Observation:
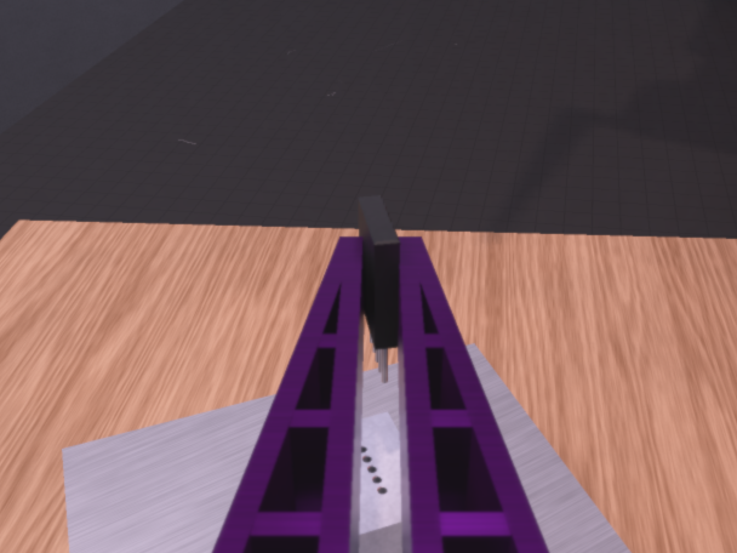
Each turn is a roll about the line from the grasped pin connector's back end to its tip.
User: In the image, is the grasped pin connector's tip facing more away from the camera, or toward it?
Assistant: Away
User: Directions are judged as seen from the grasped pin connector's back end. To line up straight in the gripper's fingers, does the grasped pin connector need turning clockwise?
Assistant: Yes
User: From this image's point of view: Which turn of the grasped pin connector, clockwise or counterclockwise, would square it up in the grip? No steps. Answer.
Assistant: Clockwise
